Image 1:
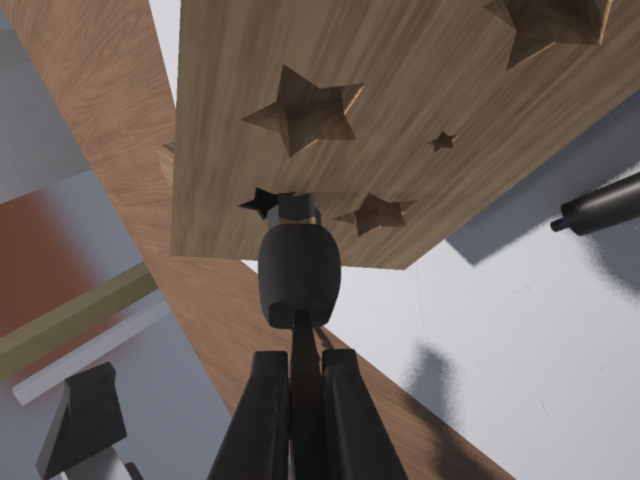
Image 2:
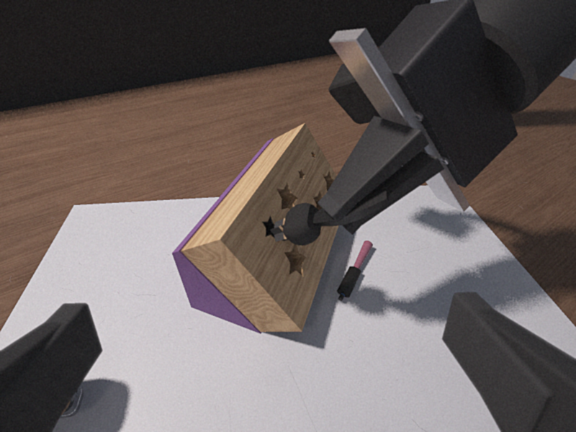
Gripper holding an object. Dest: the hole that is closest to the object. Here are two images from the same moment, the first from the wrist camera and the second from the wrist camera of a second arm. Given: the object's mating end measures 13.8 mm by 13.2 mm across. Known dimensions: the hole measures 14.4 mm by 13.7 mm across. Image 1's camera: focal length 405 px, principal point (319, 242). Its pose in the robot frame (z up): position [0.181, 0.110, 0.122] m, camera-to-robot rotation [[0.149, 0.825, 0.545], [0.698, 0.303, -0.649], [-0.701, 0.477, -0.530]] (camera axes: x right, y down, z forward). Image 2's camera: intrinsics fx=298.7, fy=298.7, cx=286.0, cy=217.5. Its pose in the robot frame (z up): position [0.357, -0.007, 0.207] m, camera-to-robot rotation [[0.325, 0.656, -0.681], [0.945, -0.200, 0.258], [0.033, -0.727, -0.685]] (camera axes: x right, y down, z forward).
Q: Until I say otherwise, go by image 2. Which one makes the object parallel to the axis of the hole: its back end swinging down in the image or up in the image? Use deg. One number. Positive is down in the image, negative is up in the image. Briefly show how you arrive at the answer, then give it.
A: Leading end at (277, 232)
50 mm back along its center line: (345, 209)
If it were straight, that would be at (345, 214)
The difference has a component of 4.7 px up in the image
At about 1.81 px/mm, that's 4.7 / 1.81 = 2.6 mm
Its back end leans asin(2.6 / 50) = 3° that way, so its leading end points down in the image
=> 3
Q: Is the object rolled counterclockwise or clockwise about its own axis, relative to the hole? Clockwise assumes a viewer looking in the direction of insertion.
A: counterclockwise
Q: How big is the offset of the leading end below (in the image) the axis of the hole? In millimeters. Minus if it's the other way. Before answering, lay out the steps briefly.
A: Leading end at (277, 232), hole at (270, 227)
Gap along the axis ≈ 0.5 mm
Pushed straight in, it lands at (276, 233)
Its miss has a component of 6.6 px down in the image
Scale that way ≈ 1.55 px/mm
Offset = 6.6 / 1.55 = 4.3 mm
=> 4.3
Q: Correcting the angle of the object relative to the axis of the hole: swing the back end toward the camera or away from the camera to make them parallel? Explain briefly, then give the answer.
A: Leading end at (277, 232)
50 mm back along its center line: (345, 209)
If it were straight, that would be at (345, 214)
The difference has a component of 1.3 px away from the camera
At about 0.8 px/mm, that's 1.3 / 0.8 = 1.6 mm
Its back end leans asin(1.6 / 50) = 2° that way, so its leading end points toward the camera
=> toward
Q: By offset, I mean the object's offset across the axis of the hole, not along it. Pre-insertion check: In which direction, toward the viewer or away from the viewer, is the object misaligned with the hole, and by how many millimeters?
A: Away from the viewer, 4.5 mm
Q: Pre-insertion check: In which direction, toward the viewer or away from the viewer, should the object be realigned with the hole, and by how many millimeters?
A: Toward the viewer, 4.5 mm
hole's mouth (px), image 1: (270, 204)
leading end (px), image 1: (294, 205)
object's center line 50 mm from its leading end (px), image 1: (305, 414)
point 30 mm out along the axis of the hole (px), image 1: (273, 318)
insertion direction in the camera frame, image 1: [-0.08, -0.89, 0.45]
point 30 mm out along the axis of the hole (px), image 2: (308, 216)
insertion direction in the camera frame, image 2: [-0.77, 0.23, 0.60]
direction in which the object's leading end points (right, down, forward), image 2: [-0.77, 0.29, 0.57]
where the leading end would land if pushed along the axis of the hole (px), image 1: (294, 203)
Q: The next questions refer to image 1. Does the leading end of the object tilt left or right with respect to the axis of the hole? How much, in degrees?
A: right, 1 degree
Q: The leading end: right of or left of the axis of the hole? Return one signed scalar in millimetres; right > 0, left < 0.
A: 6.2
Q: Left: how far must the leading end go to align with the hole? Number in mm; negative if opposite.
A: 6.2
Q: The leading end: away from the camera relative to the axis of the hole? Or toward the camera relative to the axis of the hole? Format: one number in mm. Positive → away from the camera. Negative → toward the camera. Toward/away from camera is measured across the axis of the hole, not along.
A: 0.2
